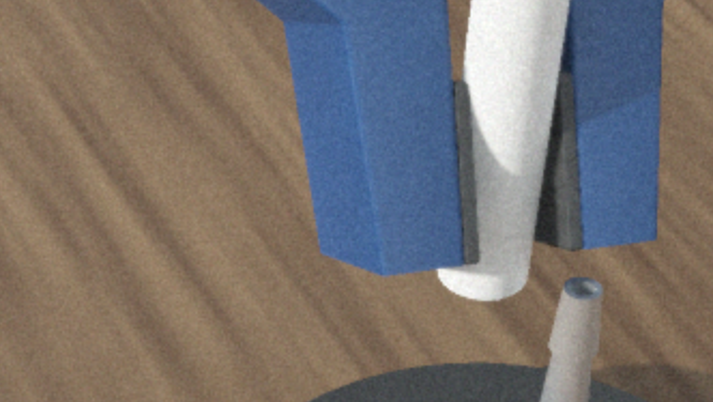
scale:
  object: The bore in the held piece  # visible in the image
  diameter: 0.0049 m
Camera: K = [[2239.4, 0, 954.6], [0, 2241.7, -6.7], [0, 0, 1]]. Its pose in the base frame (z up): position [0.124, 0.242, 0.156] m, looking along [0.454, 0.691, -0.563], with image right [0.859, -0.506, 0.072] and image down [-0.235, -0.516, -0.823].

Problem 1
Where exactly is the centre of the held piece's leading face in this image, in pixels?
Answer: [482, 274]

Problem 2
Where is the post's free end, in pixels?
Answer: [583, 288]

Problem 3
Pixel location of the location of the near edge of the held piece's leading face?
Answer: [477, 302]

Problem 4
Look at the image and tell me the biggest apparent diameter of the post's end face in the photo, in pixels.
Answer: 39 px

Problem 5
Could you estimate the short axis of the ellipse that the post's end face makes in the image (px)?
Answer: 23 px

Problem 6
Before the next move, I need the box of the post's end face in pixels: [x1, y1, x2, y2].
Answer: [563, 276, 602, 300]

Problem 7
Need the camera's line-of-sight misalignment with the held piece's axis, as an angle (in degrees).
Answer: 53 deg

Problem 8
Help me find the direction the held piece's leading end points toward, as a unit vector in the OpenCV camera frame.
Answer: [-0.21, 0.86, 0.47]

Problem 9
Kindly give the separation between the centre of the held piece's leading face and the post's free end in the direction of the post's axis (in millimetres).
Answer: 0.3 mm

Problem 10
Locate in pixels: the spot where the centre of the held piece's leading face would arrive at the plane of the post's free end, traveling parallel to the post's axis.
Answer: [482, 277]

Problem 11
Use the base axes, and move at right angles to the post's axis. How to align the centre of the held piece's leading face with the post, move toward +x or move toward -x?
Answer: +x

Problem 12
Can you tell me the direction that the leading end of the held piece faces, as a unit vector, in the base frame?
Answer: [-0.17, -0.01, -0.99]

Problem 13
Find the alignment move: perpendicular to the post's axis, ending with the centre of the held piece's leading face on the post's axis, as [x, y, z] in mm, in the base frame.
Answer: [8.0, -3.9, -1.3]

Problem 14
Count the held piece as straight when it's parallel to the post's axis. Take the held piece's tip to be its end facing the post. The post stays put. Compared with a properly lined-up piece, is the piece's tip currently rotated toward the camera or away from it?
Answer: The tip is rotated 2° away from the camera.

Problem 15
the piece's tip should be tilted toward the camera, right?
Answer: yes

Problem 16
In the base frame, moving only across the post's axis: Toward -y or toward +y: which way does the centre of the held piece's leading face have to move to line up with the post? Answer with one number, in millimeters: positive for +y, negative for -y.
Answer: -3.9

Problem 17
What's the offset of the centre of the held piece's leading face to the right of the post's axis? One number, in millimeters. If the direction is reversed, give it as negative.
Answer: -9.0

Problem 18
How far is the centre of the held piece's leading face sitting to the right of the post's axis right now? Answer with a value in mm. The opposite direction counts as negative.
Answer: -9.0
